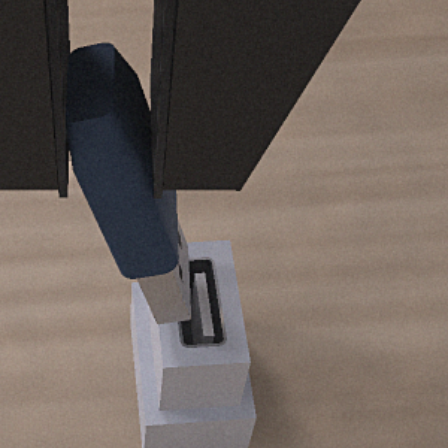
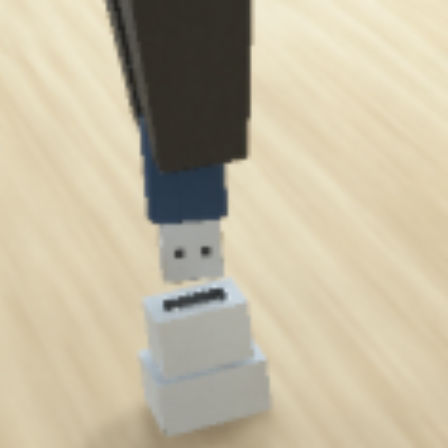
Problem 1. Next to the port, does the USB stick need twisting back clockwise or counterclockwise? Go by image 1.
counterclockwise
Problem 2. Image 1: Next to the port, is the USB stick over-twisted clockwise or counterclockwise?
clockwise
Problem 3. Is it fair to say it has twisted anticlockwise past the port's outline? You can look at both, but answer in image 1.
No
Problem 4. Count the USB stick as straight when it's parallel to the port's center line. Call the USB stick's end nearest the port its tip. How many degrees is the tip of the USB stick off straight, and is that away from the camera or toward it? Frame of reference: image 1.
3°, toward the camera
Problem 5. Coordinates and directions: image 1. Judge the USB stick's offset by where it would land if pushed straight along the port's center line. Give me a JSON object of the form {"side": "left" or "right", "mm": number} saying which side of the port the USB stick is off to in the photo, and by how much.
{"side": "left", "mm": 3.5}
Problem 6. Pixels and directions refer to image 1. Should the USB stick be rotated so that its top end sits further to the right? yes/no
yes
